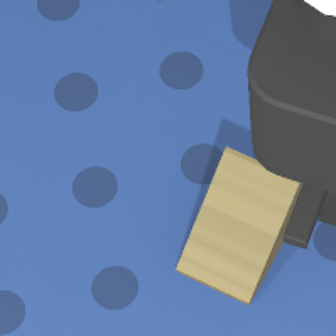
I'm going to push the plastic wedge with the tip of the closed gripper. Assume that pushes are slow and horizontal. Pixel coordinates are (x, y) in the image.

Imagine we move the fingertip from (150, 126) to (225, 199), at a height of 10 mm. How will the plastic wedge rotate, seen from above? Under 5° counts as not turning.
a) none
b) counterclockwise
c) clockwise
a
